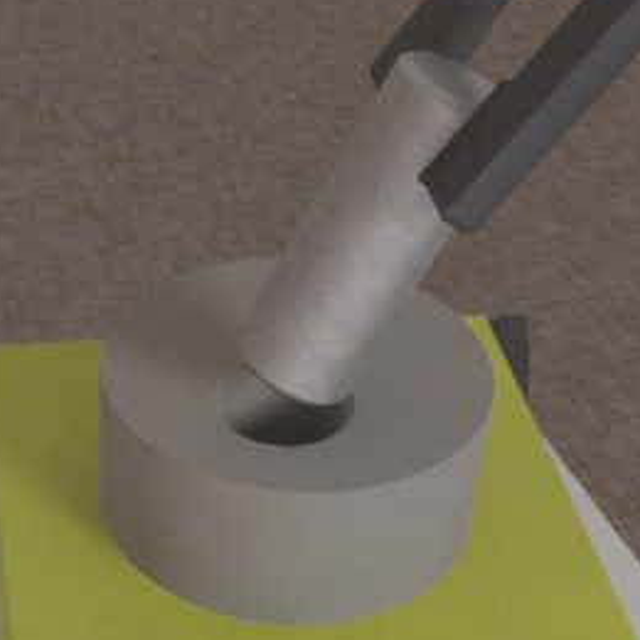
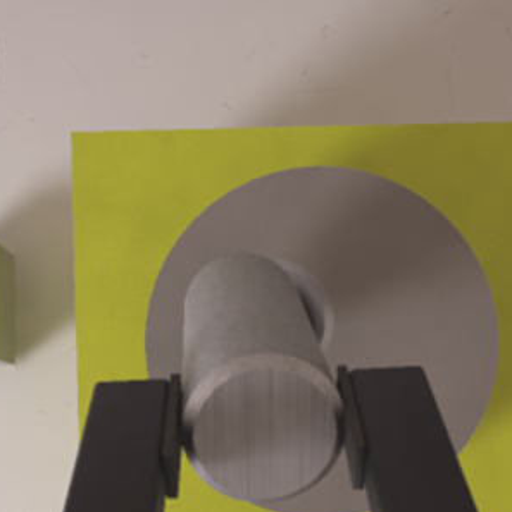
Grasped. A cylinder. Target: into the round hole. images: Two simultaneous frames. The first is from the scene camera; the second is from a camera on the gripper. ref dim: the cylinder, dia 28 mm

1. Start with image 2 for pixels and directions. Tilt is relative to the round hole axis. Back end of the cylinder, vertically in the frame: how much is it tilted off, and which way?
25°, down

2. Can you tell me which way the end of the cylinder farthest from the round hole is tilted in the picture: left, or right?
Right

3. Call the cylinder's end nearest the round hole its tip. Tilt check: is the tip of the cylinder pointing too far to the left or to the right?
left

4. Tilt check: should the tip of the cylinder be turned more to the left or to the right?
right

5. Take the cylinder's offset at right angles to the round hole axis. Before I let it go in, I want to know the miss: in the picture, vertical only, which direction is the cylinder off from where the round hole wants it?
Up

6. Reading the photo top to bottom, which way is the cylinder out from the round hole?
Toward the top

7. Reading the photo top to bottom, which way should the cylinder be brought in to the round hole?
Toward the bottom

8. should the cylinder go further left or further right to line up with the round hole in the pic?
further right

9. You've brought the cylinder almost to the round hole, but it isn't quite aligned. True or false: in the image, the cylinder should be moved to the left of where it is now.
False
